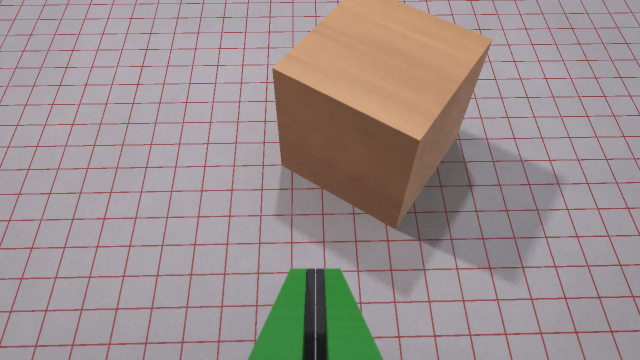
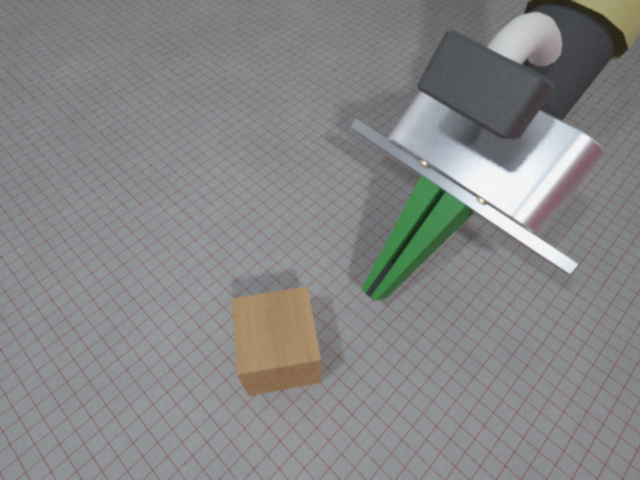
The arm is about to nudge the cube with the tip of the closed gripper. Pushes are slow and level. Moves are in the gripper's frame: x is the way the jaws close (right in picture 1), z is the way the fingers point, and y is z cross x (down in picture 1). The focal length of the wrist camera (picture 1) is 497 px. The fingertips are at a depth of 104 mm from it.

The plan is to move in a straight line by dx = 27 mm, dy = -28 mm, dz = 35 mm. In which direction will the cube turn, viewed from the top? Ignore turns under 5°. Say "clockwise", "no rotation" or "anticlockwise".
anticlockwise
